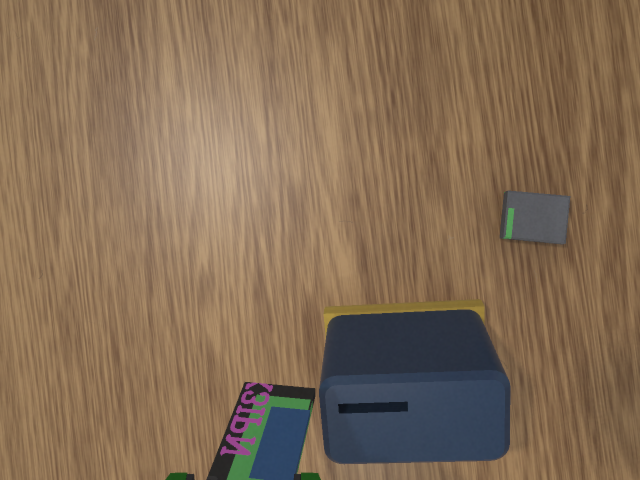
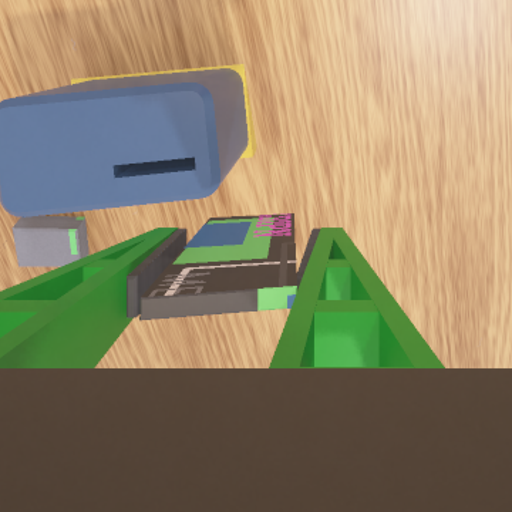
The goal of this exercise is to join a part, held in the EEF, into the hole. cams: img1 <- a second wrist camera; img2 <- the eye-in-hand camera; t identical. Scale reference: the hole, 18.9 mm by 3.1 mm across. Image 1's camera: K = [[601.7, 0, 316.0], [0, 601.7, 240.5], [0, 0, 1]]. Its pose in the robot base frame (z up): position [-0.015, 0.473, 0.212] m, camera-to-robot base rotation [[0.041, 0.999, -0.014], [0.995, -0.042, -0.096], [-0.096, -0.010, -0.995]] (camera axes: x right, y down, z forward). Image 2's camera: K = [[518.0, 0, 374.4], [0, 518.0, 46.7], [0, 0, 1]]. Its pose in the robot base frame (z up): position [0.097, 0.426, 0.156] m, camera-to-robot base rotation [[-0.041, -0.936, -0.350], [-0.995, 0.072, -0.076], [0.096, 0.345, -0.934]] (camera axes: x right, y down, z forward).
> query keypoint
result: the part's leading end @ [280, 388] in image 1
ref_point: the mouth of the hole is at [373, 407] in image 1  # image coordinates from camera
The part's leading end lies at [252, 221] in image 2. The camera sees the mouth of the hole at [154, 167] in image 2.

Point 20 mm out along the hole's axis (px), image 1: [374, 453]

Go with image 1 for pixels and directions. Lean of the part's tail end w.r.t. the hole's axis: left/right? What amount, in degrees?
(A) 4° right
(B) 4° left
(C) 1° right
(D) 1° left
B

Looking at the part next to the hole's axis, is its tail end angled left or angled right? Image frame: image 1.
Left
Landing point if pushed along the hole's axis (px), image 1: [284, 371]

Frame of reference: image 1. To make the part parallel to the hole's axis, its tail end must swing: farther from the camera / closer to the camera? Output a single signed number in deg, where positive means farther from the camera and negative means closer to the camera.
-11

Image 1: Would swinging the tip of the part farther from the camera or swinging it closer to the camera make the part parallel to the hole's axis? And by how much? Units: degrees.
Farther, 11°
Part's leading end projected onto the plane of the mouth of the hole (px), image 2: [258, 207]

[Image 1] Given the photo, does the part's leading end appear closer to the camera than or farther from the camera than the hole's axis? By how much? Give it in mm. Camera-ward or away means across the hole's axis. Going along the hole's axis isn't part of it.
Closer, 8.1 mm

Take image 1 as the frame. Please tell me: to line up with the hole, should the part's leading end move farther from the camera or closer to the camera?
Farther
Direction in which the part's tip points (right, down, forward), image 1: [0.16, -0.47, 0.87]
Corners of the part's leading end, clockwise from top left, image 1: [244, 381], [315, 387], [315, 395], [245, 388]
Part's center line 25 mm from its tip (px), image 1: [256, 465]
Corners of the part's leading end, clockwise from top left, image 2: [210, 217], [294, 213], [294, 224], [209, 229]

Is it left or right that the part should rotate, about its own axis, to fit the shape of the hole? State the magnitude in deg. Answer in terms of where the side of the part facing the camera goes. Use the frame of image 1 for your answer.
Left, 5°

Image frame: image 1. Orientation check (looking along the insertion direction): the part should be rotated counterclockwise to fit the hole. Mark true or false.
True

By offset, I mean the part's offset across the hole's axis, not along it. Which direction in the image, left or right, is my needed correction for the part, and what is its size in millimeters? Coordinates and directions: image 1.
Right, 25.0 mm

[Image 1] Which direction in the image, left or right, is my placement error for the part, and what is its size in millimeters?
Left, 25.0 mm
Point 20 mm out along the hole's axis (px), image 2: [119, 195]

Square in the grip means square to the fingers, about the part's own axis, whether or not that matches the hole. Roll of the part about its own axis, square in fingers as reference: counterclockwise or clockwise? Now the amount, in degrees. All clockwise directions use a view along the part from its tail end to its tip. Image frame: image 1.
Counterclockwise, 1°

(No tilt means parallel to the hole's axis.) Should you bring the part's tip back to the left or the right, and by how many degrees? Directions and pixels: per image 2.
The right, 5°

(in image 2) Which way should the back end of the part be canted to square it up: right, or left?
It should be canted left.
